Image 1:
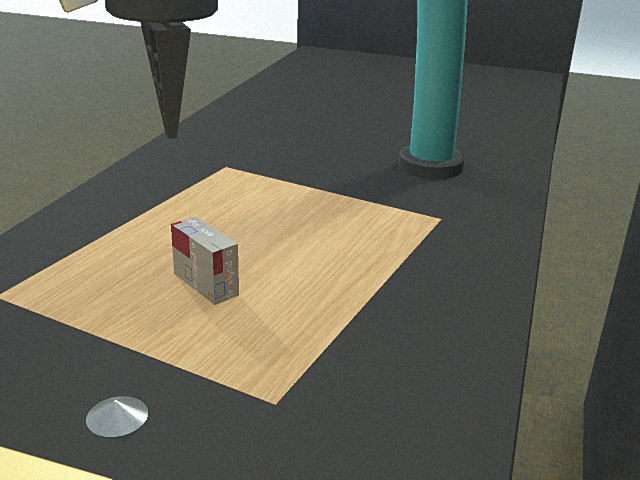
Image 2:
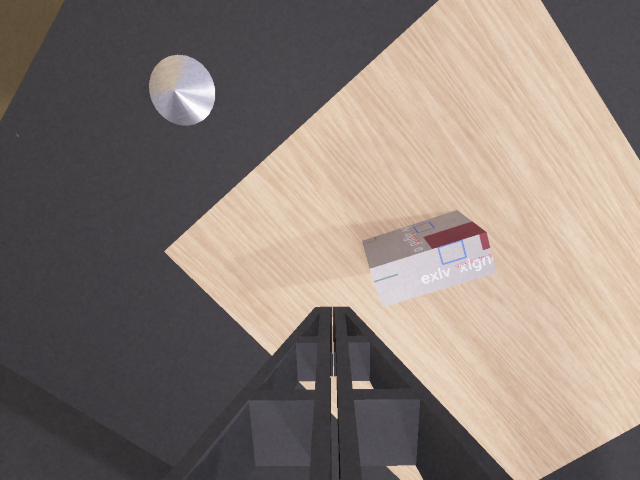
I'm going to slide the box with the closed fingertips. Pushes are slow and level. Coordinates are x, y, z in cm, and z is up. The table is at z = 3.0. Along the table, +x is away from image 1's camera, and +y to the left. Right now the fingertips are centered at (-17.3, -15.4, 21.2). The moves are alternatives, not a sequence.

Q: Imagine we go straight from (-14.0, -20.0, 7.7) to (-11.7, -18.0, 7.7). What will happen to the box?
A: It slides along with almost no turn.

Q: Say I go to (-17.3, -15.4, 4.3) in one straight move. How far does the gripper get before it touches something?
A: All the way

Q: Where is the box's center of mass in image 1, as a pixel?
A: (204, 259)
